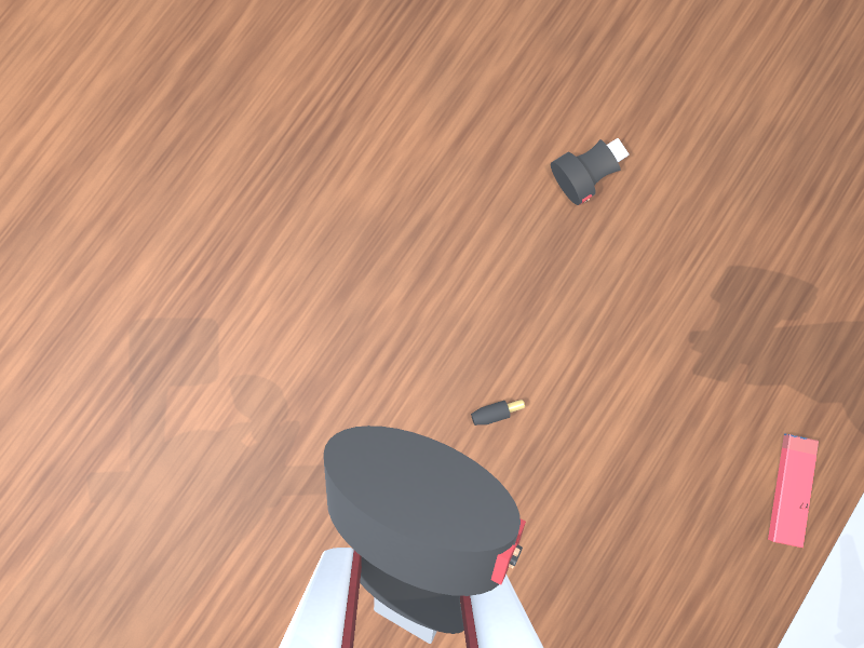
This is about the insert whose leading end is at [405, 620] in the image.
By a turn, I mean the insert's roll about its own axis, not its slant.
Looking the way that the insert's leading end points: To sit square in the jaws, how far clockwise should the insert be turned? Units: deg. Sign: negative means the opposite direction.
-31

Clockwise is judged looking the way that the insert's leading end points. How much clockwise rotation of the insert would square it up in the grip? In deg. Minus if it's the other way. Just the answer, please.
-31
